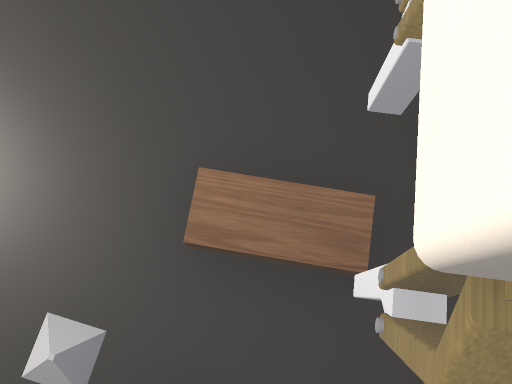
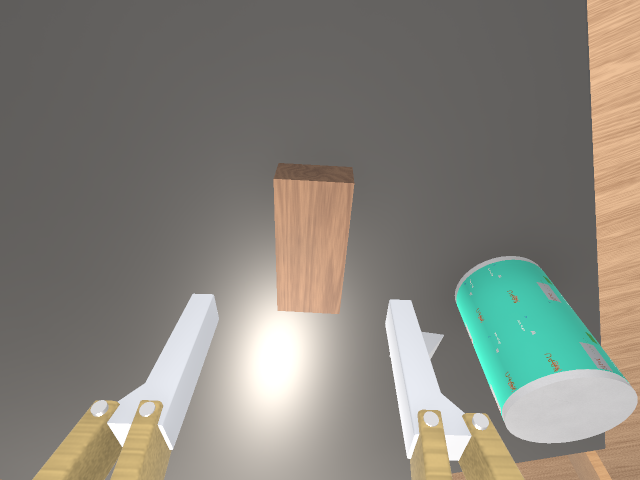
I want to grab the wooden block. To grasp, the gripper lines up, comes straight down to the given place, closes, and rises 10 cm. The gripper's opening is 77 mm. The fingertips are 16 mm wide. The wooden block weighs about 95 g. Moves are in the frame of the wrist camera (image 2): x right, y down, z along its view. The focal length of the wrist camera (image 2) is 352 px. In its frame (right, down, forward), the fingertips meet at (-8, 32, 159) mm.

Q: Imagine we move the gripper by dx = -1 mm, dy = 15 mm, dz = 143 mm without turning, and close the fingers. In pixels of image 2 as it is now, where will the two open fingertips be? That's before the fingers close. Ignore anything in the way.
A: (264, 293) and (353, 295)

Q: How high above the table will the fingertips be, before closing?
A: 9 mm

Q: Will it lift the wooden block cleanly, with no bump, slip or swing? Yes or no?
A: Yes

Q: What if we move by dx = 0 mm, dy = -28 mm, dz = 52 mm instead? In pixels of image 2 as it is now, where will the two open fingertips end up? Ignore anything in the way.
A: (241, 244) and (370, 248)

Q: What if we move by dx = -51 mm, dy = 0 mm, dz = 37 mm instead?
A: (144, 294) and (282, 298)

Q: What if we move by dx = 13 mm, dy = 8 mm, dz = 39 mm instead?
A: (260, 308) and (397, 312)

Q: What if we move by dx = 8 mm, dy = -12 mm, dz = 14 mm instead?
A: (240, 277) and (397, 281)

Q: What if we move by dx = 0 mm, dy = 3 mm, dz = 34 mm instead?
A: (234, 300) and (375, 304)

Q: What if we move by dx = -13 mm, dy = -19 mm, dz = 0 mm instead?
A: (188, 265) and (358, 270)

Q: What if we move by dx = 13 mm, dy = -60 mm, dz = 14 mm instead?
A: (252, 180) and (409, 184)

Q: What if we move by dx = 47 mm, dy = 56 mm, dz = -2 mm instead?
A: (320, 434) and (494, 440)
